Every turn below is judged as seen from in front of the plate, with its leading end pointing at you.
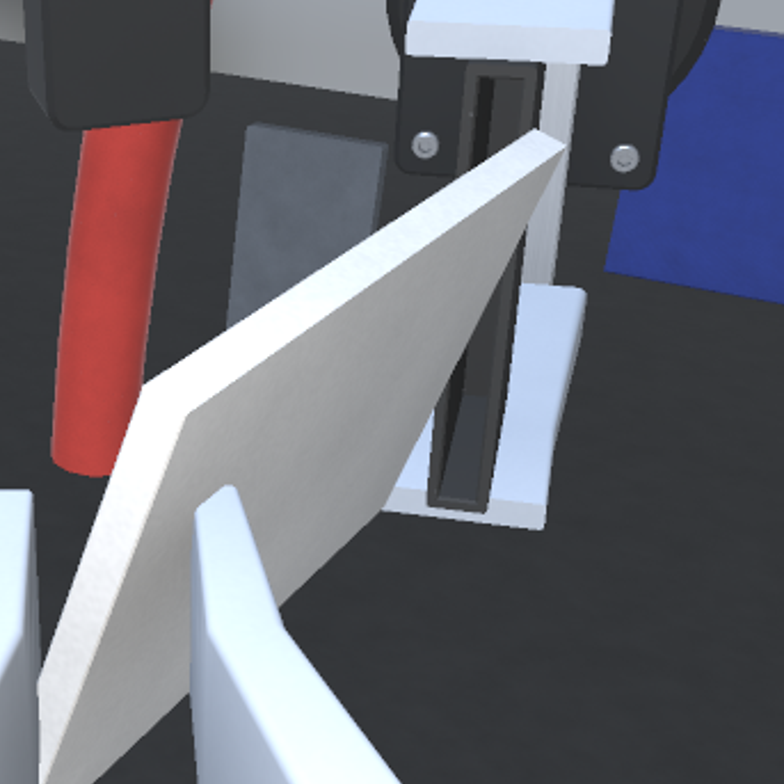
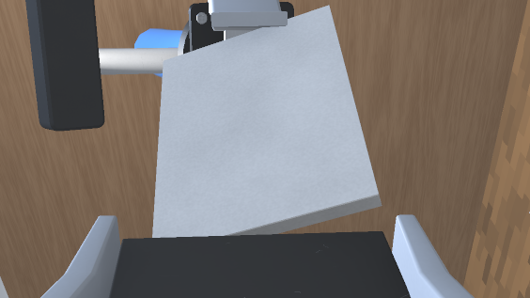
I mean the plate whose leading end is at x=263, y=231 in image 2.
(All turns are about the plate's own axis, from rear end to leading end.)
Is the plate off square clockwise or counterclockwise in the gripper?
counterclockwise
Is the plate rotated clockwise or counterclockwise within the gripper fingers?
counterclockwise
